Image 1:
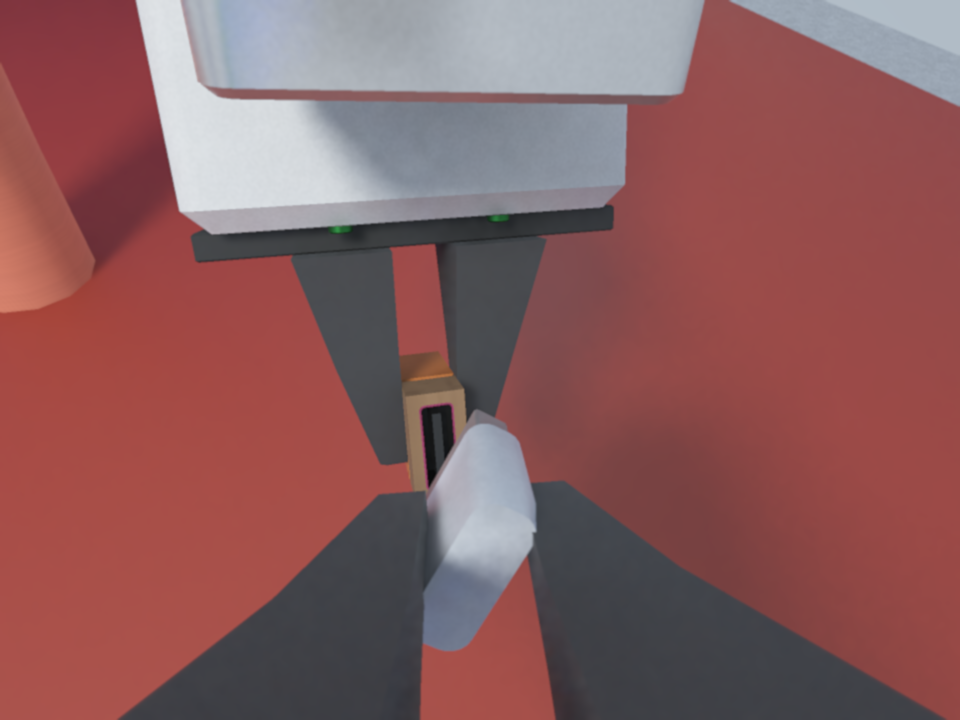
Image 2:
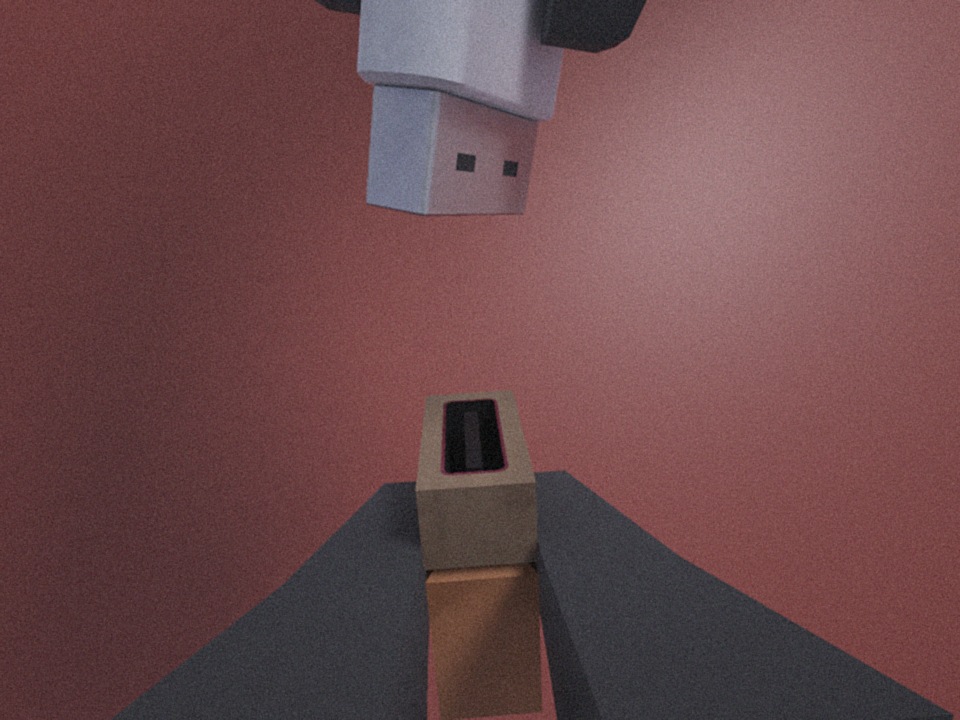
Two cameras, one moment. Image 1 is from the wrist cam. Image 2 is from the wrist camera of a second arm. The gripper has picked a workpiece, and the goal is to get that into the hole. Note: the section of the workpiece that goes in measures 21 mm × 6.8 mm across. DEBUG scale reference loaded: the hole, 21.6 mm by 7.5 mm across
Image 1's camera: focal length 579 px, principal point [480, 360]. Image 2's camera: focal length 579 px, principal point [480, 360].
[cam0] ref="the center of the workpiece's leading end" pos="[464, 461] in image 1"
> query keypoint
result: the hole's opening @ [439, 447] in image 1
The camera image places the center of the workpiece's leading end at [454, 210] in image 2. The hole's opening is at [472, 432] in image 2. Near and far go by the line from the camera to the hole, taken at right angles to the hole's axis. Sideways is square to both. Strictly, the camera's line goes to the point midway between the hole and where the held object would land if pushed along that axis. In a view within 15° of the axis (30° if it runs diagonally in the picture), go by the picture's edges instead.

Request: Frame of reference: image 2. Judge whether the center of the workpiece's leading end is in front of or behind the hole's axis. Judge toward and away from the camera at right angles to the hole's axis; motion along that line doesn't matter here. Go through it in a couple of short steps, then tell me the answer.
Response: Image 2: tip at [454, 210], hole at [472, 432]
Image 1: tip at [464, 461], hole at [439, 447]
Let g be the gap along the axis, d the offset away from image 2's camera, and s the offset to the right in image 2
s ≈ -0.3 mm
In image 2 it looks 22.8 mm out along the axis: 0.89 g + 0.45 d = 22.8
In image 1 it looks 4.4 mm out along the axis: 0.44 g + 0.86 d - 0.25 s = 4.4
Solving: g = 31.1 mm, d = -10.9 mm
Answer: In front
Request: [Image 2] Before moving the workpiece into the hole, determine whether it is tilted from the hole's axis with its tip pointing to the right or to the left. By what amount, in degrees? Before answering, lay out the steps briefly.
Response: Tip at [454, 210]
10 mm back along its center line: [466, 106]
If it were straight, that would be at [447, 105]
The difference has a component of 19.5 px to the right
At about 10.22 px/mm, that's 19.5 / 10.22 = 1.9 mm
Its tail end leans asin(1.9 / 10) = 11° that way, so its tip points to the left
Answer: Left, 11°
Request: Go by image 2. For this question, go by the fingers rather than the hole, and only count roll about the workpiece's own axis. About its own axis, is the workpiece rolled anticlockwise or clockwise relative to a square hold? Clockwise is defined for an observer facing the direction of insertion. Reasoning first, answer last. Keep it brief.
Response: Across its tip, its midline runs from [427, 205] to [483, 215]
Square in the fingers, that would run from [421, 206] to [487, 214]
So it's rolled about 32° clockwise
Answer: Clockwise
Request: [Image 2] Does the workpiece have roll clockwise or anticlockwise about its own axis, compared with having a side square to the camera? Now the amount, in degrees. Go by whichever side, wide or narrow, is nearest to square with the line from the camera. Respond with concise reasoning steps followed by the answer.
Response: Across its tip, its midline runs from [427, 205] to [483, 215]
Square to the camera, that would run from [421, 205] to [487, 214]
So it's rolled about 31° clockwise
Answer: Clockwise, 31°
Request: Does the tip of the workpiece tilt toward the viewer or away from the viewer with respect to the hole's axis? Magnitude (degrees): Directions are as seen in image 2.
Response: 0°
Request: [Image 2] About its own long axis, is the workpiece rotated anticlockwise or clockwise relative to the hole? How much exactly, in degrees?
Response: Clockwise, 32°
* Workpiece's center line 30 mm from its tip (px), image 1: [469, 560]
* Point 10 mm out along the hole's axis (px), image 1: [447, 465]
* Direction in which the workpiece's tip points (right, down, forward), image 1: [-0.05, -0.28, 0.96]
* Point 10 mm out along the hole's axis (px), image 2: [467, 364]
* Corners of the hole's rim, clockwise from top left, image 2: [446, 402], [493, 399], [505, 469], [444, 474]
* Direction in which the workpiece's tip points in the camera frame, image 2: [-0.13, 0.94, 0.32]
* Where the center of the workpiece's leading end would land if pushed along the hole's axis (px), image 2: [472, 471]
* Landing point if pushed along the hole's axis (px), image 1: [437, 406]
